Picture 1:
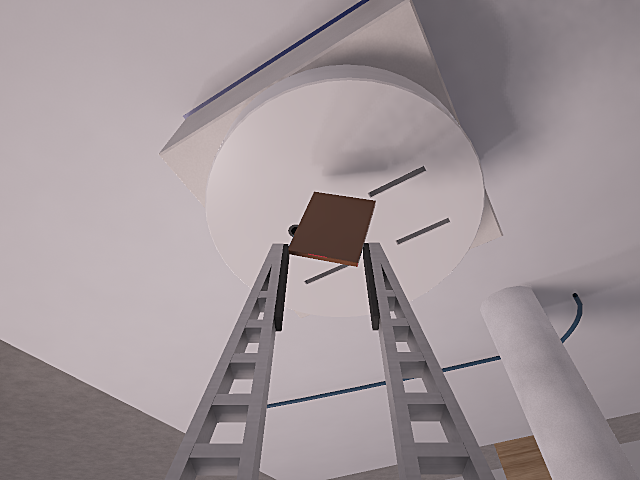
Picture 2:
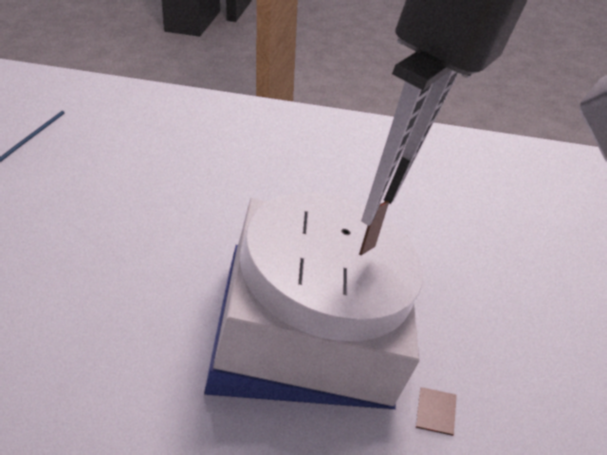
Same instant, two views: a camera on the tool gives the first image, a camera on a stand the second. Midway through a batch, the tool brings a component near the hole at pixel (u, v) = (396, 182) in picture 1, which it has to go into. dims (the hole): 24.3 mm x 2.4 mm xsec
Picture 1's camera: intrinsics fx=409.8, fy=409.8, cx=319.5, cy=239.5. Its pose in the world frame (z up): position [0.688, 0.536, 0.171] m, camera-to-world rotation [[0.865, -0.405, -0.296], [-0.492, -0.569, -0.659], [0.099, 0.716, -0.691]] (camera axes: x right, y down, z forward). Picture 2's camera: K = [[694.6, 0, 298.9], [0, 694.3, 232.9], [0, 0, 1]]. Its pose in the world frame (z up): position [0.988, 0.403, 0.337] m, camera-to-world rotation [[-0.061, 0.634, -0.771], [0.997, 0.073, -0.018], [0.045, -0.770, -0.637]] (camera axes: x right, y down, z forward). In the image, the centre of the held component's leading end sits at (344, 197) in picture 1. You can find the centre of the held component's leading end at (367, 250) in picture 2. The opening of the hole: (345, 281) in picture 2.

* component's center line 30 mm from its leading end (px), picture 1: (323, 254)
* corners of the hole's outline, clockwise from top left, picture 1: (368, 193), (424, 166), (426, 170), (370, 197)
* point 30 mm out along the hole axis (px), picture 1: (409, 223)
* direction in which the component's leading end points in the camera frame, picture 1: [0.27, -0.69, 0.67]
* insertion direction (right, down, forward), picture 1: [0.00, -0.58, 0.81]
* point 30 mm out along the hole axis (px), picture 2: (359, 245)
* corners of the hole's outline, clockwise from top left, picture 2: (343, 267), (347, 268), (346, 295), (343, 294)
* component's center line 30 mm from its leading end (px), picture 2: (380, 206)
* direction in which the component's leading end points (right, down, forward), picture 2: [-0.24, 0.91, 0.35]
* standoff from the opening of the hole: 12.0 mm
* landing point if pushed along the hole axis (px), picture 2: (361, 264)
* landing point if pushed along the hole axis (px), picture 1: (343, 182)

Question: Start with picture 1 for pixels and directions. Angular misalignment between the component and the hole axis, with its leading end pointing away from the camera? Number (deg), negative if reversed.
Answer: -6

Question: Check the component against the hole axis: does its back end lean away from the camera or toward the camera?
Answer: away

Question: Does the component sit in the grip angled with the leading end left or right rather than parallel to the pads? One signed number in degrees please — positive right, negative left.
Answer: 16

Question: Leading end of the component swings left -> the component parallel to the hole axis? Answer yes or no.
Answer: yes

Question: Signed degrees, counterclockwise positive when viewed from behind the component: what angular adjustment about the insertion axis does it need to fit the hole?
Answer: +29

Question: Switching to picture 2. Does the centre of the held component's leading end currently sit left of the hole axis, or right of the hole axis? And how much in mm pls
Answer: right, 5.3 mm
